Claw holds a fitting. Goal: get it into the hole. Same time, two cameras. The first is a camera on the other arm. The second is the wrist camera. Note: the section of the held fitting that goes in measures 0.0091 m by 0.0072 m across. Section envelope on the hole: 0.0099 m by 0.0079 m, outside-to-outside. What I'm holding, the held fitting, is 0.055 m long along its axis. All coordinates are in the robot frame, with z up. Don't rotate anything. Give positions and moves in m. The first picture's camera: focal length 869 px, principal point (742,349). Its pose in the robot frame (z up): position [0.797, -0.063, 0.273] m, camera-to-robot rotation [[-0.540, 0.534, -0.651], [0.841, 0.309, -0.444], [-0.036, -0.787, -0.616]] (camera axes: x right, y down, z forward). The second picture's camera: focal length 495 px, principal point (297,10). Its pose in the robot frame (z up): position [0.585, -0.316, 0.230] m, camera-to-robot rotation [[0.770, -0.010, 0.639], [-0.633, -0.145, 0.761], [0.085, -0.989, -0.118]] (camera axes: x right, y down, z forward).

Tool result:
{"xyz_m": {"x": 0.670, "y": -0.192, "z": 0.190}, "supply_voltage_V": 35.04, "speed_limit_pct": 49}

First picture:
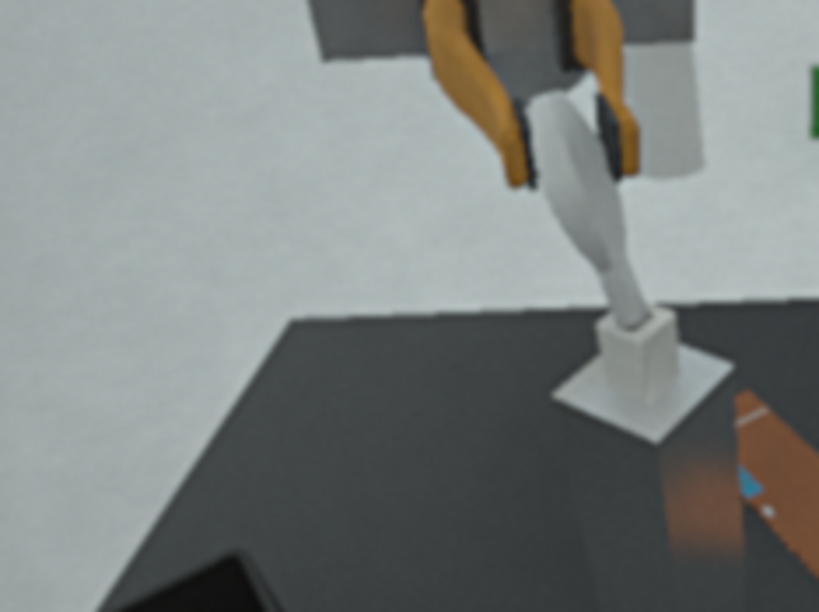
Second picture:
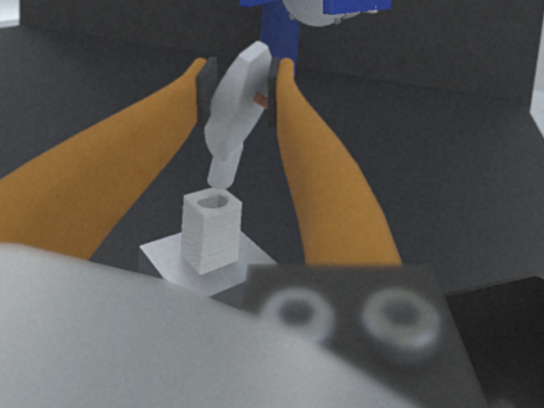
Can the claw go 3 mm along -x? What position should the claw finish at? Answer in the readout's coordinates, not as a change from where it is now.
{"x": 0.667, "y": -0.192, "z": 0.190}
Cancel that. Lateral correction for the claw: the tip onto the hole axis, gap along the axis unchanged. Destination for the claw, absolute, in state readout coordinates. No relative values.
{"x": 0.665, "y": -0.196, "z": 0.190}
